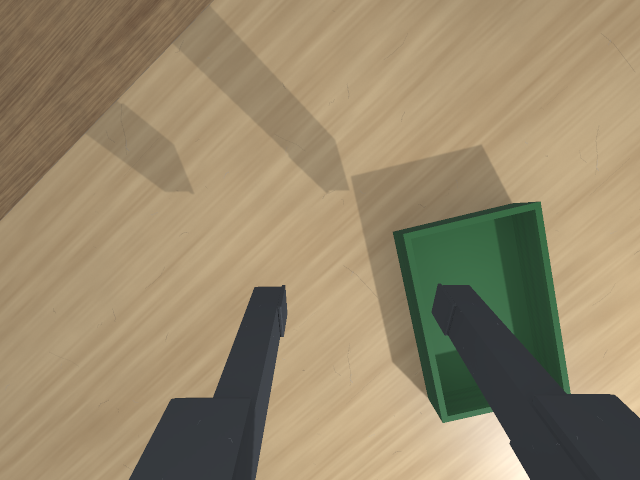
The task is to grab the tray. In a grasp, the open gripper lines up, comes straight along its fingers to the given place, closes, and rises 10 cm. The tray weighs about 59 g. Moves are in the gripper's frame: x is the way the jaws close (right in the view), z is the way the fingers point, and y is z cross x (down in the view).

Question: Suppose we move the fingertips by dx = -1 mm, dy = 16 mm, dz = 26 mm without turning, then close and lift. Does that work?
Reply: No.

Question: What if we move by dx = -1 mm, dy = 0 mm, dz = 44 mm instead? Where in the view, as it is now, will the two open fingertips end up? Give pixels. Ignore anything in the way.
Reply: [292, 258] and [407, 257]

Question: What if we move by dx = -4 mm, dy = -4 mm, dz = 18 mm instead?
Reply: [283, 275] and [417, 274]
